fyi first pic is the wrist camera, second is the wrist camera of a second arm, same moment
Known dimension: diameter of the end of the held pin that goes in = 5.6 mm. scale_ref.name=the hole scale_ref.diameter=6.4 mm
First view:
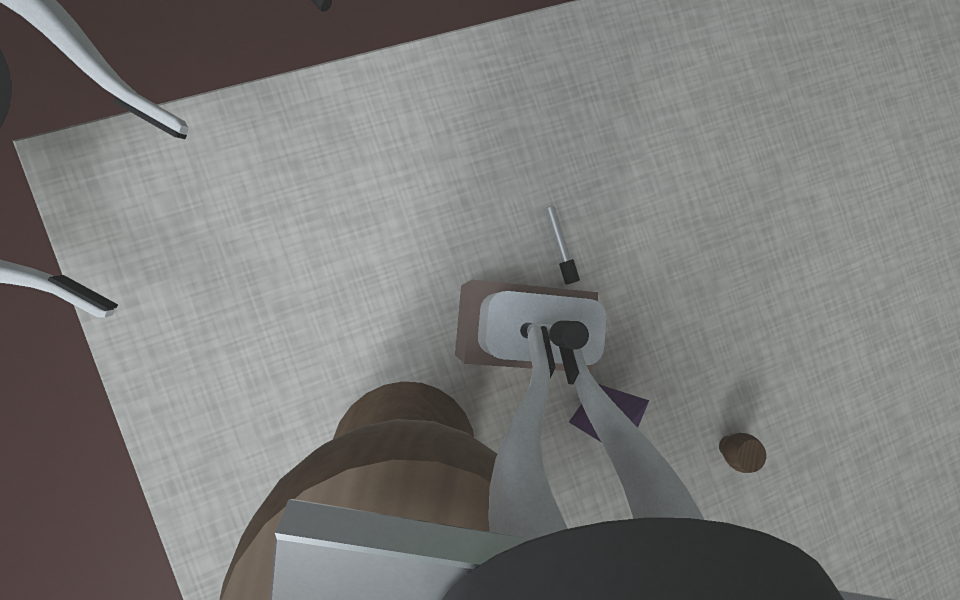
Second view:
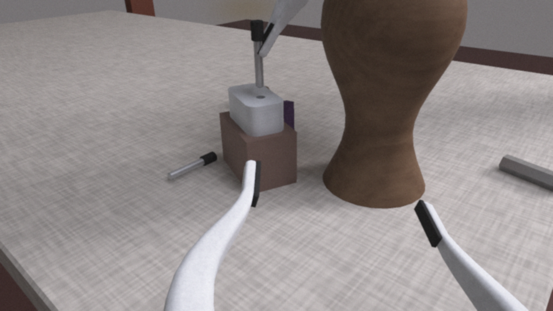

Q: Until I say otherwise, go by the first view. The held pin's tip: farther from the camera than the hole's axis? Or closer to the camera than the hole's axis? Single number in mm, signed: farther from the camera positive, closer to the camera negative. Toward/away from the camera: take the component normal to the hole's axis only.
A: +0.2
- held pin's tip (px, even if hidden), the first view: (533, 330)
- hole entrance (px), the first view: (528, 330)
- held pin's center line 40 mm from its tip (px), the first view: (573, 334)
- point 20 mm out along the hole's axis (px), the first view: (543, 332)
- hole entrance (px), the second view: (260, 97)
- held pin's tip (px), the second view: (259, 86)
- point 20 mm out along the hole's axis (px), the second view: (259, 67)
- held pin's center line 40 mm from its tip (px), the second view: (256, 24)
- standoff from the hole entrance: 7.2 mm
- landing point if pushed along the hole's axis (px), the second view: (260, 97)
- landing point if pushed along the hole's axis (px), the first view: (528, 330)
